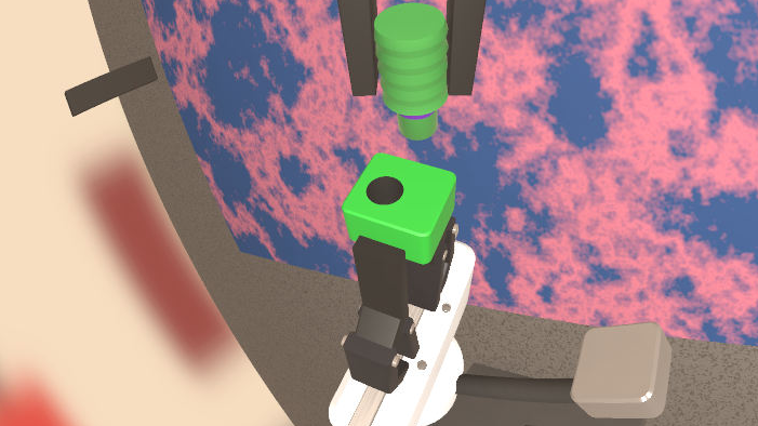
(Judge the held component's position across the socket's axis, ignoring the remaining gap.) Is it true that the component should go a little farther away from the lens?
No
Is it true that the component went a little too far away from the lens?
Yes
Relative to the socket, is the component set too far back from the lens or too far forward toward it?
Too far back from the lens, 4.6 mm.
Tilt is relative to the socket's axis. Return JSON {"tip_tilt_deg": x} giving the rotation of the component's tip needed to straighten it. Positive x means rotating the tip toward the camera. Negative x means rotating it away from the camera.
{"tip_tilt_deg": 5}
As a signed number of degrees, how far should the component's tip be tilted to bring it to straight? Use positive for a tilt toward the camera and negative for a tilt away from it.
+5°
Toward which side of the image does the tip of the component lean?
Right
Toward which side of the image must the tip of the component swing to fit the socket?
Left
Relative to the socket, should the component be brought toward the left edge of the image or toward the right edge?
It should be brought toward the left edge.
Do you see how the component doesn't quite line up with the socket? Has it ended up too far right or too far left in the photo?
It's ended up too far right.
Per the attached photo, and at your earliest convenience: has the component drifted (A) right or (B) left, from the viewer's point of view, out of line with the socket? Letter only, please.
A
